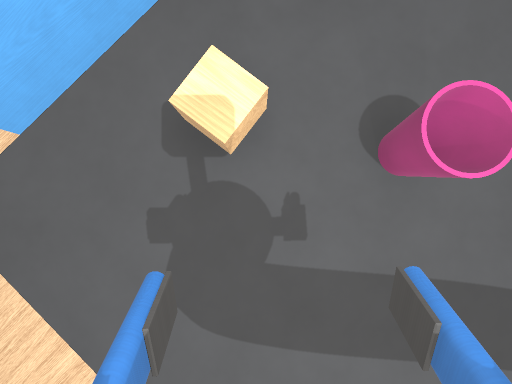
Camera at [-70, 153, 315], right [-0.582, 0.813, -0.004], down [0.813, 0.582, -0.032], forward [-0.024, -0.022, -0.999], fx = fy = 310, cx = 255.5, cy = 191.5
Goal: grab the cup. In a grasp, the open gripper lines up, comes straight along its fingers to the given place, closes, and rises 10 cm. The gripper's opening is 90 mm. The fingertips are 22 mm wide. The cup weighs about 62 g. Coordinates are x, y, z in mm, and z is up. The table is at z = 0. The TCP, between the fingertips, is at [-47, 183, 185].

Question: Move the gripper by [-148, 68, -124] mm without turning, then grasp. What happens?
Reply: It's held firmly, and lifts cleanly.

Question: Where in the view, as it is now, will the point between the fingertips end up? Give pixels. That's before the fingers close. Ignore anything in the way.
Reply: [442, 147]
